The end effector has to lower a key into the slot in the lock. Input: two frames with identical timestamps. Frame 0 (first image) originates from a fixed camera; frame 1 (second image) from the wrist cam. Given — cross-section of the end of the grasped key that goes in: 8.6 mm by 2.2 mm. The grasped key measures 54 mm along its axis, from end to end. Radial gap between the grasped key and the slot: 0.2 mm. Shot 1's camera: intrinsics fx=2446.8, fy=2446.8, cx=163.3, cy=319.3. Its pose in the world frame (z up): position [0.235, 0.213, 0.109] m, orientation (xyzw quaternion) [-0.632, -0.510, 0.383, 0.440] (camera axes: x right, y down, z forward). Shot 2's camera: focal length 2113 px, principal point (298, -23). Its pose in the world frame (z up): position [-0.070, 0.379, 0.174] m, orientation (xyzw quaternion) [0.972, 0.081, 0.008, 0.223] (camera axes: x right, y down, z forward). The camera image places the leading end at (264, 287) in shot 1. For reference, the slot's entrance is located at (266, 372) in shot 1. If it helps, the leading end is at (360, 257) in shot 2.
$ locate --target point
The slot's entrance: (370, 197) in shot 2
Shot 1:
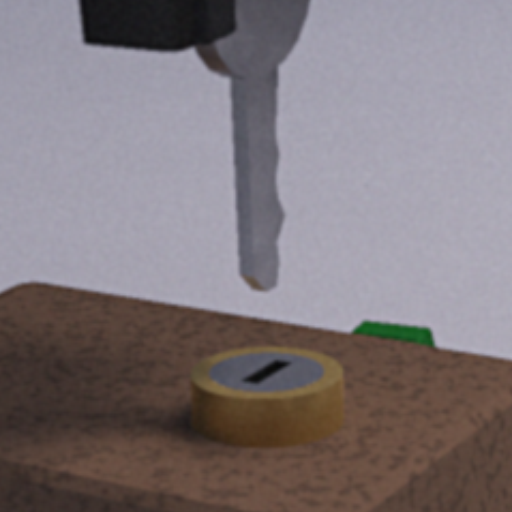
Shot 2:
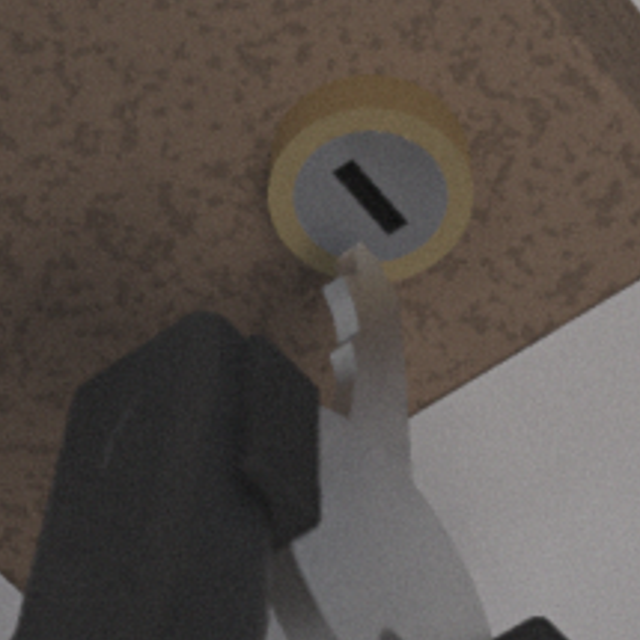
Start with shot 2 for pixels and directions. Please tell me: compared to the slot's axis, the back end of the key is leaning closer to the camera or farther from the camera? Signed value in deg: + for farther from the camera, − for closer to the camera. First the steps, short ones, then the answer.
Leading end at (360, 257)
30 mm back along its center line: (370, 481)
If it were straight, that would be at (362, 473)
The difference has a component of 9.0 px farther from the camera
At about 10.37 px/mm, that's 9.0 / 10.37 = 0.9 mm
Its back end leans asin(0.9 / 30) = 2° that way, so its leading end points closer to the camera
=> 2
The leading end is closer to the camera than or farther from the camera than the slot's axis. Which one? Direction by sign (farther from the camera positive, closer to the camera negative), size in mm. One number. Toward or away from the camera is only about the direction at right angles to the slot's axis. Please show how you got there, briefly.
Shot 2: leading end at (360, 257), slot at (370, 197)
Shot 1: leading end at (264, 287), slot at (266, 372)
Let g be the gap along the axis, d the offset away from shot 2's camera, and s the offset to the right in shot 2
s ≈ -1.0 mm
In shot 2 it looks 5.3 mm out along the axis: 0.53 g + 0.85 d = 5.3
In shot 1 it looks 10.6 mm out along the axis: 0.94 g - 0.13 d - 0.31 s = 10.6
Solving: g = 10.9 mm, d = -0.5 mm
=> -0.5
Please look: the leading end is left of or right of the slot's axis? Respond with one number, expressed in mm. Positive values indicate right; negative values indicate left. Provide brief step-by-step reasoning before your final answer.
Leading end at (360, 257), slot at (370, 197)
Gap along the axis ≈ 10.8 mm
Pushed straight in, it lands at (359, 193)
Its miss has a component of 11.0 px left
Scale that way ≈ 10.65 px/mm
Offset = 11.0 / 10.65 = 1.0 mm
=> -1.0
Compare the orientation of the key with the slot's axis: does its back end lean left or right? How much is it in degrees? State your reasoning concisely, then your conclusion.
Leading end at (360, 257)
30 mm back along its center line: (370, 481)
If it were straight, that would be at (362, 473)
The difference has a component of 7.6 px right
At about 13.06 px/mm, that's 7.6 / 13.06 = 0.6 mm
Its back end leans asin(0.6 / 30) = 1° that way, so its leading end points left
=> 1° right
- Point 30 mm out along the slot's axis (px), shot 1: (261, 142)
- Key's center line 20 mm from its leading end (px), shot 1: (257, 134)
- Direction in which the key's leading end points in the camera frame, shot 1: [0.06, 0.94, 0.35]
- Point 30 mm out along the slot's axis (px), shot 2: (374, 391)
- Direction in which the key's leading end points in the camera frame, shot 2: [0.00, -0.46, 0.89]
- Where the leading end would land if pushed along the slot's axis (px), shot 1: (266, 369)
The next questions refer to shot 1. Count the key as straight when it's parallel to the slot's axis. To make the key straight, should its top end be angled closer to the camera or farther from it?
It should be angled farther from the camera.
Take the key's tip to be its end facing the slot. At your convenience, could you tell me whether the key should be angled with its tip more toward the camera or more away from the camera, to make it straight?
Toward
